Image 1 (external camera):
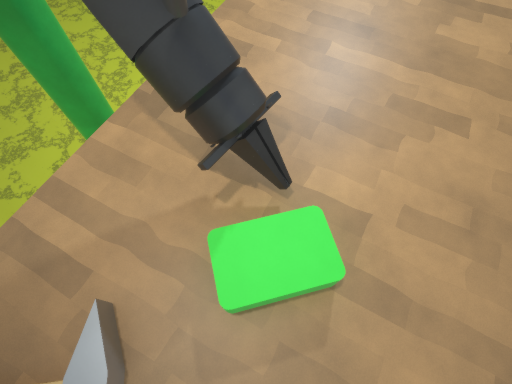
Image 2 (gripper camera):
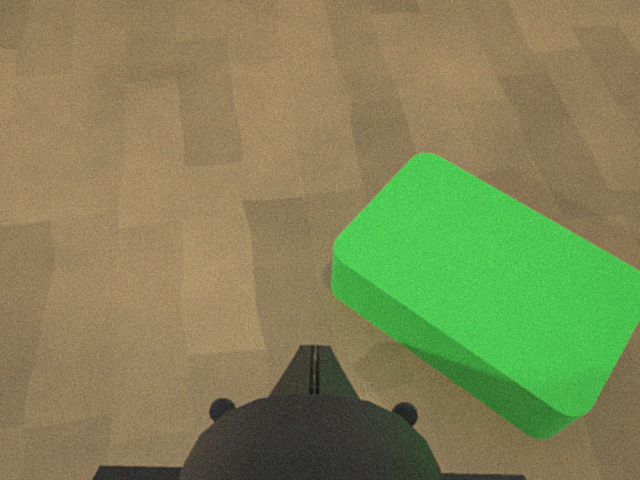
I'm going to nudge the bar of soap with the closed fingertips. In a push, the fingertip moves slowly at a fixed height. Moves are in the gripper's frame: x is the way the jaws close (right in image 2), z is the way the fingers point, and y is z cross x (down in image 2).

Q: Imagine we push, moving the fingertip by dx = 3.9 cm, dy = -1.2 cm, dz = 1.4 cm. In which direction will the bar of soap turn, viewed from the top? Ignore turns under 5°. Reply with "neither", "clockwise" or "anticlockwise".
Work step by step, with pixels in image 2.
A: The push goes from [315, 356] to [437, 306].
In image 2, it goes mostly right.
The center of mass is at [479, 285].
The push's line passes through the center of mass.
Pushing right, through the center of mass, slides it with almost no turn.
Answer: neither

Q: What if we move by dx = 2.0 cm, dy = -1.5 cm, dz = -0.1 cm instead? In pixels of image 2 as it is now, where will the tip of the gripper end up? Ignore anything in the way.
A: [384, 313]

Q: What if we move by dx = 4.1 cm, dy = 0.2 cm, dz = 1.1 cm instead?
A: [443, 349]

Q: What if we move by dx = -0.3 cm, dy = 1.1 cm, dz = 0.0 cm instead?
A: [304, 389]
